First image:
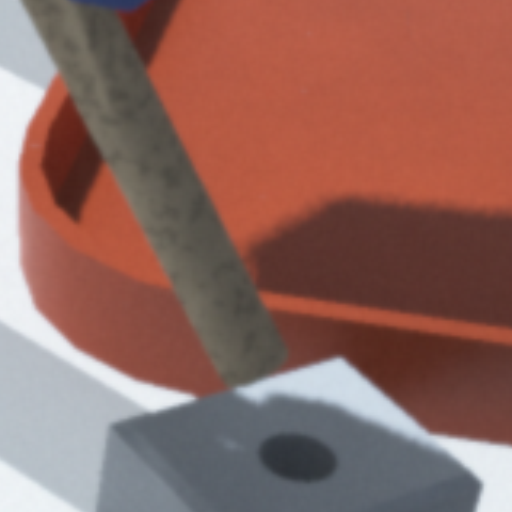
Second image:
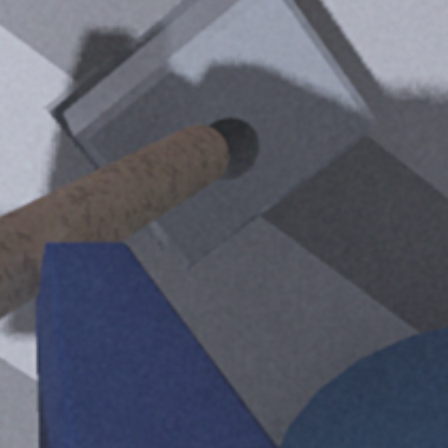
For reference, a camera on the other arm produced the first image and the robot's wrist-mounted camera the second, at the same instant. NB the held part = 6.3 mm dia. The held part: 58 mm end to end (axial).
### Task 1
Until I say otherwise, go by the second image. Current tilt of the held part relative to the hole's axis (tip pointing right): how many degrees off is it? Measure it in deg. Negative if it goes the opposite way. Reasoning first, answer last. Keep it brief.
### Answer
Tip at (198, 155)
30 mm back along its center line: (65, 229)
If it were straight, that would be at (295, 259)
The difference has a component of 216.5 px left
At about 13.08 px/mm, that's 216.5 / 13.08 = 16.6 mm
Its back end leans asin(16.6 / 30) = 34° that way, so its tip points right
So: +34
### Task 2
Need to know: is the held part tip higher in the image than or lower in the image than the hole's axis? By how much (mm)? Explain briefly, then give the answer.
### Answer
Tip at (198, 155), hole at (227, 149)
Gap along the axis ≈ 7.8 mm
Pushed straight in, it lands at (182, 137)
Its miss has a component of 12.6 px up in the image
Scale that way ≈ 8.86 px/mm
Offset = 12.6 / 8.86 = 1.4 mm
So: 1.4 mm higher
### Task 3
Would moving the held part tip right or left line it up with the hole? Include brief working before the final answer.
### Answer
Tip at (198, 155), hole at (227, 149)
Gap along the axis ≈ 7.8 mm
Pushed straight in, it lands at (182, 137)
Its miss has a component of 46.8 px left
Scale that way ≈ 8.97 px/mm
Offset = 46.8 / 8.97 = 5.2 mm
So: Right
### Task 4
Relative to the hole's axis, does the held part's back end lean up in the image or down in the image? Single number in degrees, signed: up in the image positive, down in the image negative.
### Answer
+1
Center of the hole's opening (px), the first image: (297, 457)
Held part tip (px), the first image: (255, 365)
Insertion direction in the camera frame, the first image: [-0.18, 0.84, 0.51]
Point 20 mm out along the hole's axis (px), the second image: (285, 204)
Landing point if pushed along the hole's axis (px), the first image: (241, 438)
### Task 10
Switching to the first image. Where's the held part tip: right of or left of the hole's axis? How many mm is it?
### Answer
5.3 mm left
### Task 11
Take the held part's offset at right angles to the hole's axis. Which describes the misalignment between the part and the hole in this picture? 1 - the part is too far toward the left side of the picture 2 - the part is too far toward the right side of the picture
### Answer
1
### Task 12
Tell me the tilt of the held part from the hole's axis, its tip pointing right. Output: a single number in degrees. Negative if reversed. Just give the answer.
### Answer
+34
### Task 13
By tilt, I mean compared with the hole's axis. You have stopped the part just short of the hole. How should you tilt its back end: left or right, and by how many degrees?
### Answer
Right, 34°
